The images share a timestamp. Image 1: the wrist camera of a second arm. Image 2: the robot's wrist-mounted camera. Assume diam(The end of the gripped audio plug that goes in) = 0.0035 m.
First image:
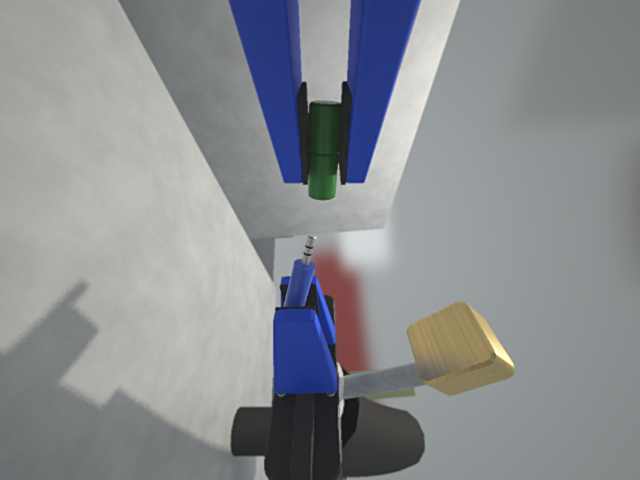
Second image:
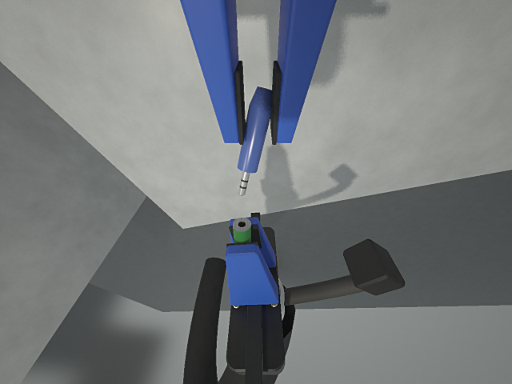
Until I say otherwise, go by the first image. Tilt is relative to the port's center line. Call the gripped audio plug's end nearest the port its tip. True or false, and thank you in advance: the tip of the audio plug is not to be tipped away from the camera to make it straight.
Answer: True
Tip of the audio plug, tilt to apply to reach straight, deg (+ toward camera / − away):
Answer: 12.1°
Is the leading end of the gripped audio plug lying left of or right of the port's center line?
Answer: Left
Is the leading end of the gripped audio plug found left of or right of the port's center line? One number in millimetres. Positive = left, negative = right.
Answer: 3.3
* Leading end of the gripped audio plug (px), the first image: (312, 235)
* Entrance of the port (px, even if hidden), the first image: (321, 194)
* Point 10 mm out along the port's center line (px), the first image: (320, 217)
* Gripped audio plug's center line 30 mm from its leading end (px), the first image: (297, 293)
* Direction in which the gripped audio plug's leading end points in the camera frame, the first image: [0.24, -0.89, -0.39]
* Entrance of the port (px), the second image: (241, 224)
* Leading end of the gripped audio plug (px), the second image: (241, 194)
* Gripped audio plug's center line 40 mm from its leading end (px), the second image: (260, 109)
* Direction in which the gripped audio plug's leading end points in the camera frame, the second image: [-0.23, 0.87, 0.45]
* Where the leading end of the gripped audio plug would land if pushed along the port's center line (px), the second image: (242, 219)
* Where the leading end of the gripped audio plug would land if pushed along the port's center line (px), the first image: (312, 193)
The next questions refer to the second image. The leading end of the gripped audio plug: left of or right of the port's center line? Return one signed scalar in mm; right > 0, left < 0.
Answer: 0.5
